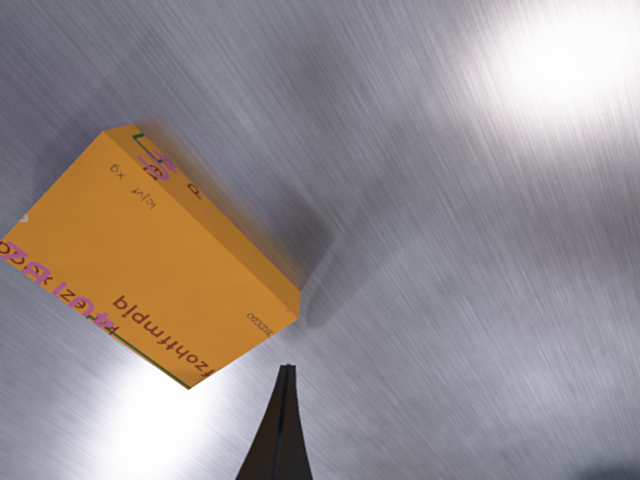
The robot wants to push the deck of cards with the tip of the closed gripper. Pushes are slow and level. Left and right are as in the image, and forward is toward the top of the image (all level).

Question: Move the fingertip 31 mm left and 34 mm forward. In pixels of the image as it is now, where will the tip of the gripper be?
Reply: [209, 311]

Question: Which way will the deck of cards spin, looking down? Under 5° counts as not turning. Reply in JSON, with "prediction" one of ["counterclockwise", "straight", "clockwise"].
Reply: {"prediction": "straight"}
